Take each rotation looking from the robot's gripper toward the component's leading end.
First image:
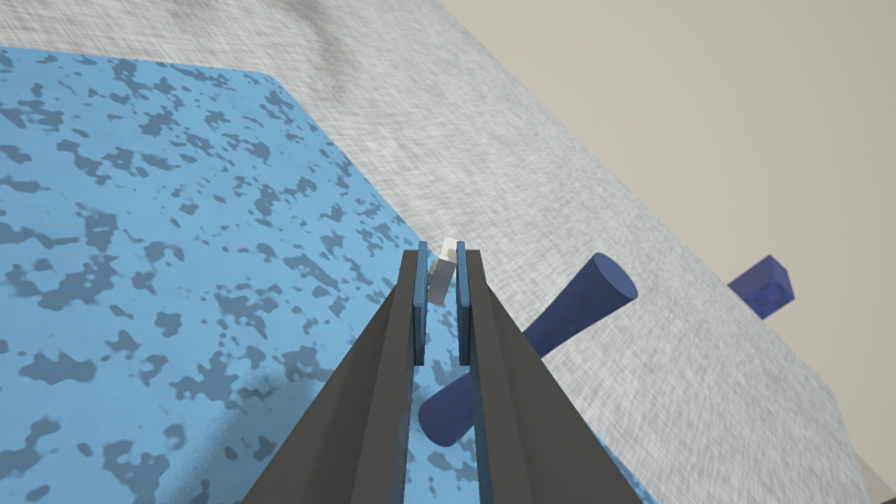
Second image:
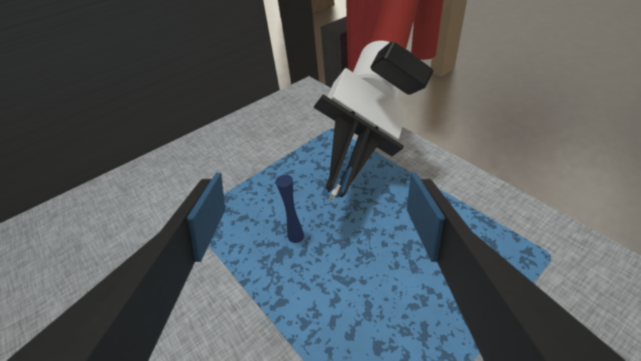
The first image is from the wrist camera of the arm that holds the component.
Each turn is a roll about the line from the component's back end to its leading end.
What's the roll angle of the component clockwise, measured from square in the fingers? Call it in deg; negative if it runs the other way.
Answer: +16
